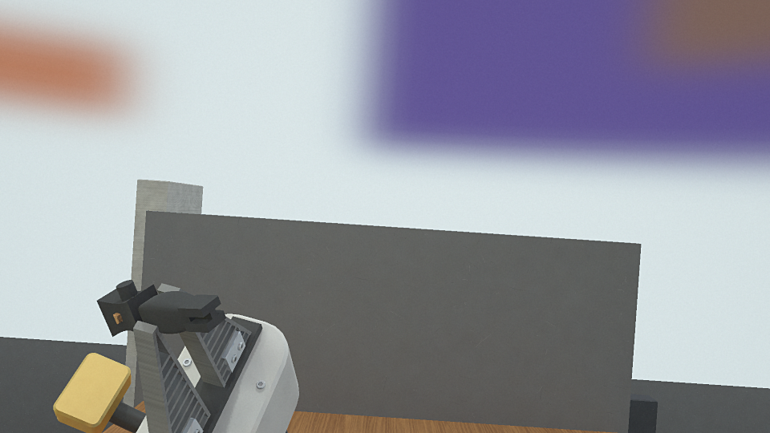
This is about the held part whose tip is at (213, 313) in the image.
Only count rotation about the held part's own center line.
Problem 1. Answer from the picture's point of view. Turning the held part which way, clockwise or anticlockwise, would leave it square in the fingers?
Anticlockwise
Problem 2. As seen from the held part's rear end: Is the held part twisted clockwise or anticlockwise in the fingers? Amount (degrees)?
25° anticlockwise
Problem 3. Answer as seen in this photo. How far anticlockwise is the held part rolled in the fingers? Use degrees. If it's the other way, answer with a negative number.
-25
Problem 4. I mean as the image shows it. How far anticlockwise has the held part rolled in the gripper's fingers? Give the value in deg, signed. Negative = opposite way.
-25
